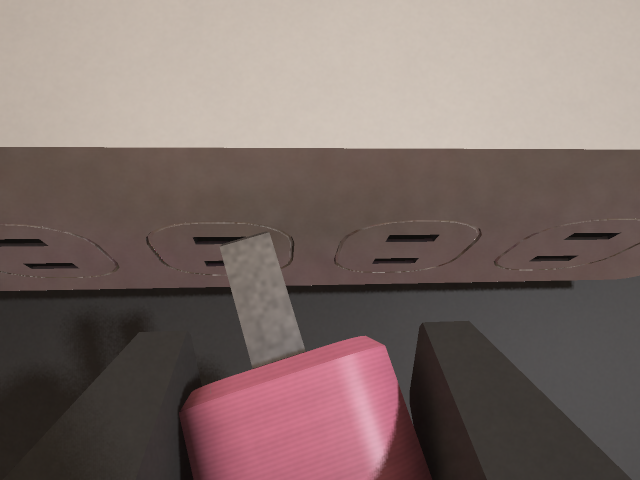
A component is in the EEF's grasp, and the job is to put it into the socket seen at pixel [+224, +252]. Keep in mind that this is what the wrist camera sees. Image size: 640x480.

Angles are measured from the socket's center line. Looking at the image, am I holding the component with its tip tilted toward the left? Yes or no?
Yes

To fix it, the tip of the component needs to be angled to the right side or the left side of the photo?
It needs to be angled to the right side.

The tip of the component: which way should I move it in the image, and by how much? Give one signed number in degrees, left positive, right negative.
-16°

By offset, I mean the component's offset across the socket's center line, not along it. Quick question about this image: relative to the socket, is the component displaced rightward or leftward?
It's displaced rightward.

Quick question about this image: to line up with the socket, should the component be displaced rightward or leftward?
It should be displaced leftward.

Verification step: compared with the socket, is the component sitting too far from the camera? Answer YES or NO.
NO

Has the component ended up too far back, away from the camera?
No
